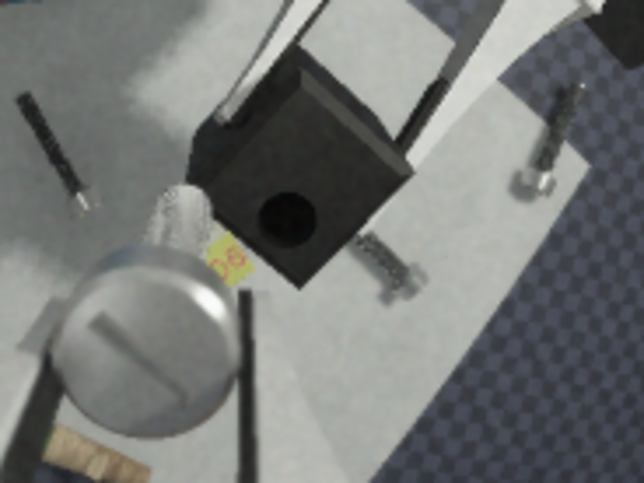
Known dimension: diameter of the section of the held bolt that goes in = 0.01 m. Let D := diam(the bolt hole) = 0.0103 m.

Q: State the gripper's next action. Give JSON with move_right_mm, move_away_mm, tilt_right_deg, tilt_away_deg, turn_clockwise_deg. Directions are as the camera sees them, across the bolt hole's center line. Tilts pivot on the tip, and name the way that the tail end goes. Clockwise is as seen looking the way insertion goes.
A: {"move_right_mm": 17.7, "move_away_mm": 1.8, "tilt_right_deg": 0, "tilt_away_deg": 6, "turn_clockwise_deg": 0}
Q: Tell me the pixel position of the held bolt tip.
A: (183, 211)
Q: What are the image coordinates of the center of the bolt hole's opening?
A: (287, 220)
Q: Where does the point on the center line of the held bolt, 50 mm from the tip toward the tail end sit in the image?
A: (155, 315)
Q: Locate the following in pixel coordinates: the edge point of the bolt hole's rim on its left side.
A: (257, 220)
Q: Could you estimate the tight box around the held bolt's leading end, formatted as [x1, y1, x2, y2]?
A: [155, 183, 211, 238]
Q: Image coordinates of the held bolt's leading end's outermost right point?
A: (211, 211)
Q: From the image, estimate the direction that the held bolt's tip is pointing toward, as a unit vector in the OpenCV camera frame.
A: [0.05, -0.19, 0.98]
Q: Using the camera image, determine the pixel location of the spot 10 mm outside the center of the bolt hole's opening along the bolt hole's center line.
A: (290, 242)
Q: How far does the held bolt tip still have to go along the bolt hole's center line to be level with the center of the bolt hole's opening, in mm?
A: 0.6 mm
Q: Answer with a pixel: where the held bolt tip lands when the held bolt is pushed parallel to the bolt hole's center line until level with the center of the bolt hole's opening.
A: (183, 210)
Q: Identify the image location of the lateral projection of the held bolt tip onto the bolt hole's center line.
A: (287, 221)
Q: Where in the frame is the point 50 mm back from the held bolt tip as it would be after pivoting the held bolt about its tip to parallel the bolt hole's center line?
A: (157, 355)
